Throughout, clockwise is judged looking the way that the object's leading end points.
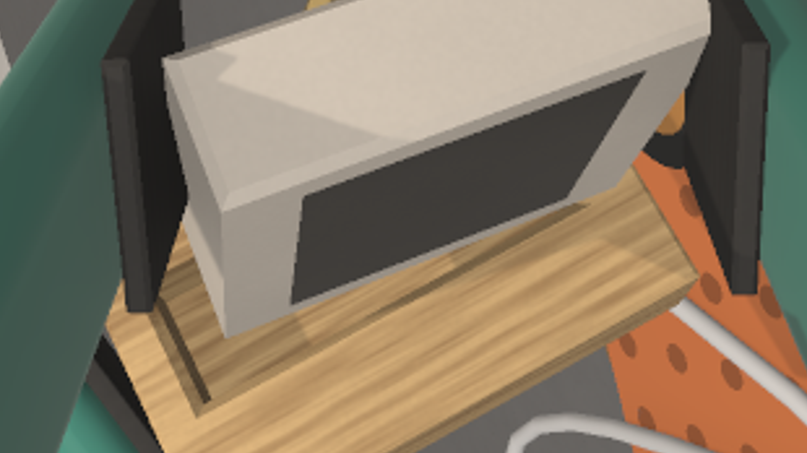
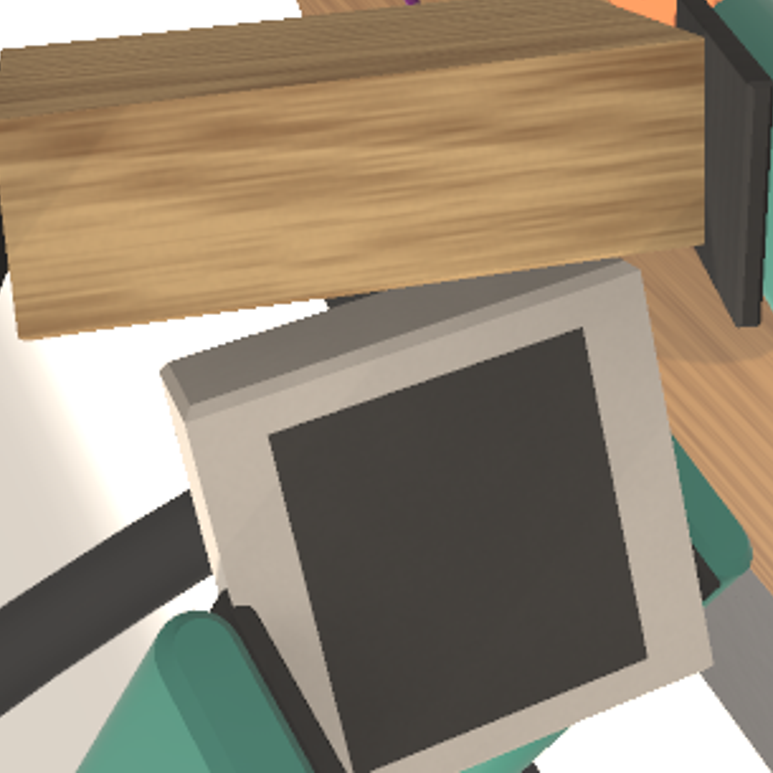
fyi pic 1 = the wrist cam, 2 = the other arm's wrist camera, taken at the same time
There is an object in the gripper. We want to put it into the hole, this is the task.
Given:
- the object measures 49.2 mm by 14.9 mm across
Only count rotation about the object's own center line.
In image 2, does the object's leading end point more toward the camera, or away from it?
toward
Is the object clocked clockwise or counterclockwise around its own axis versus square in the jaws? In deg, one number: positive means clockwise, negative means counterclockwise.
-22
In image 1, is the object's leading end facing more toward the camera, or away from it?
away
